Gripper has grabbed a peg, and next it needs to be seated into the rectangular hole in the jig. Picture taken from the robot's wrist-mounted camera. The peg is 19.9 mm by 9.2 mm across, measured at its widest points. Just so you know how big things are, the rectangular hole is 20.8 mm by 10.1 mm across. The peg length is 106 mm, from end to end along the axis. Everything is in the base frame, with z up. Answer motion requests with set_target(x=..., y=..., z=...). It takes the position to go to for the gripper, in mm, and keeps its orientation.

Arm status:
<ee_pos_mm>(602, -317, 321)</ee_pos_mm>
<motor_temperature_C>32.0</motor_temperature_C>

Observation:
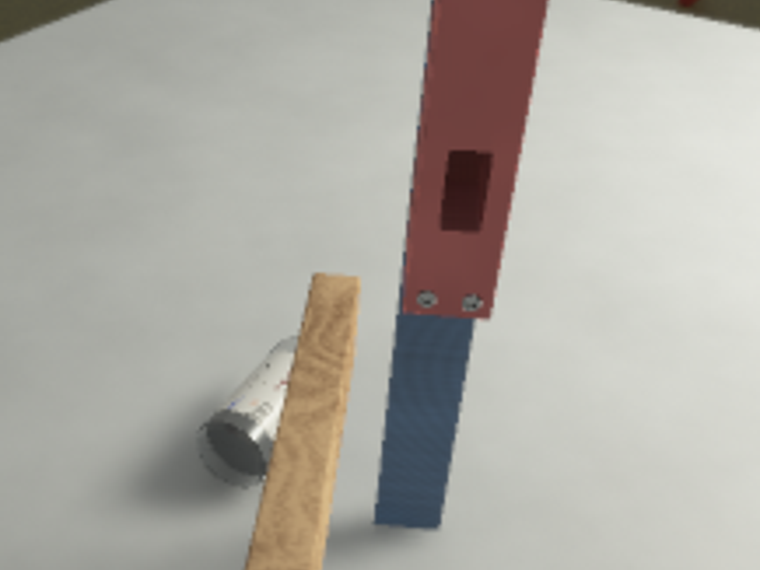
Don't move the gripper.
set_target(x=602, y=-317, z=321)
